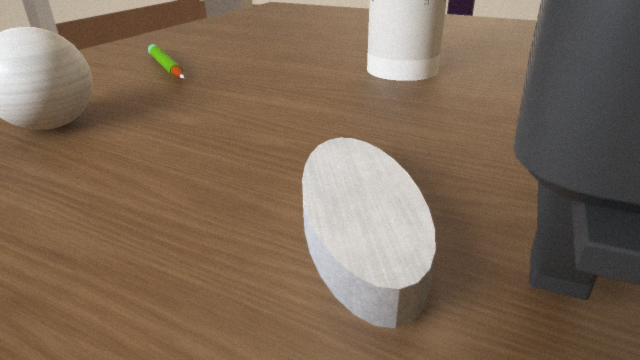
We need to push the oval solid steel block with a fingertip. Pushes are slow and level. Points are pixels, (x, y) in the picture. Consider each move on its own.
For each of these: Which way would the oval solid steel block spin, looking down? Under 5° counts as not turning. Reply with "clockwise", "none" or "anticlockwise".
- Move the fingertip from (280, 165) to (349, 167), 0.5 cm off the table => clockwise
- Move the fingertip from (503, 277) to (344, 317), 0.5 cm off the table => clockwise
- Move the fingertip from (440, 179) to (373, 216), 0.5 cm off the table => none
